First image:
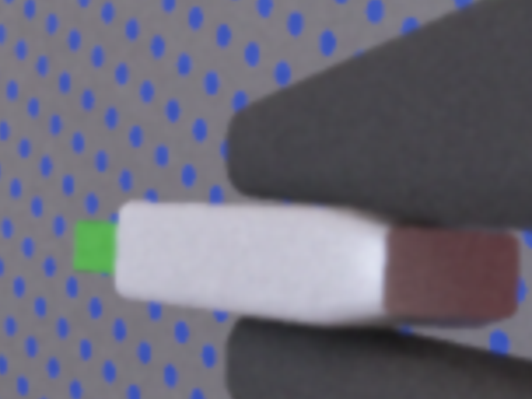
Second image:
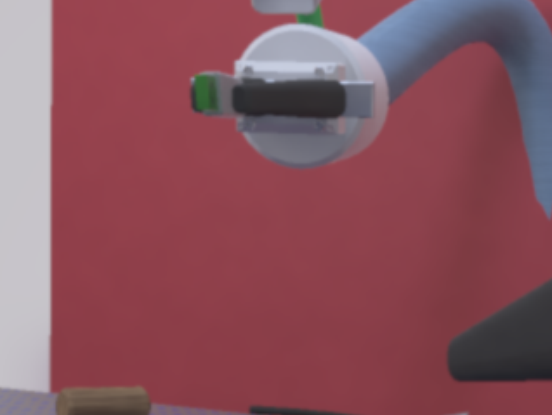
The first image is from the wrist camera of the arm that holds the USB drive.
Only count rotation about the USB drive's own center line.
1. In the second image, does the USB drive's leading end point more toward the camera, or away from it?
Toward
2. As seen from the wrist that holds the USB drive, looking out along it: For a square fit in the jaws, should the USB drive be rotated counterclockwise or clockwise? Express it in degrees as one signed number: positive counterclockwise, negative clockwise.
4.4
